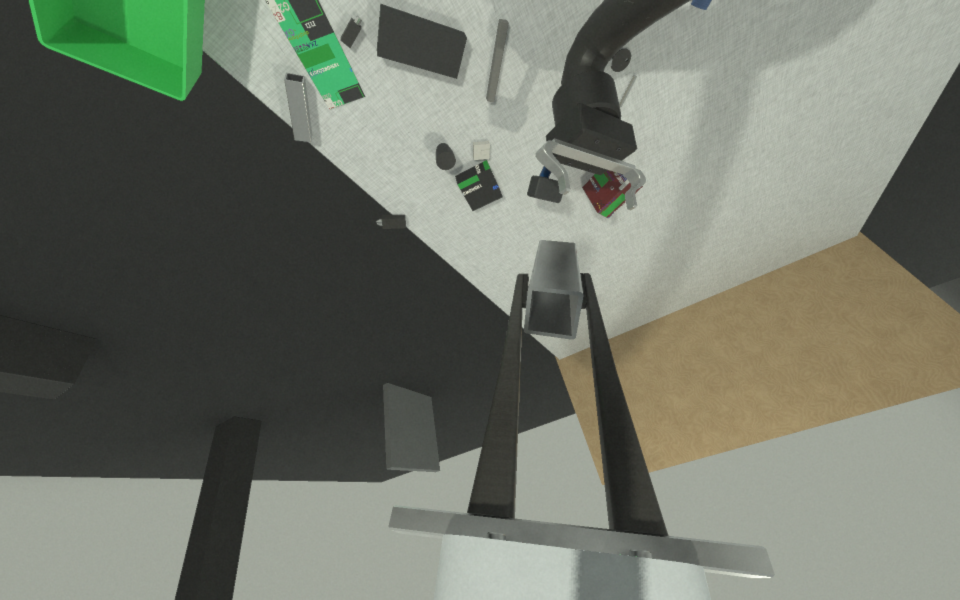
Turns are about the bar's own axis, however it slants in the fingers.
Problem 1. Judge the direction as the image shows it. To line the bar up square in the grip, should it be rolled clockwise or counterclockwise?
Counterclockwise
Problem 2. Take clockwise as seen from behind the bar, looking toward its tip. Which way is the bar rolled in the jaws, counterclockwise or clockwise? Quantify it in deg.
Clockwise, 6°
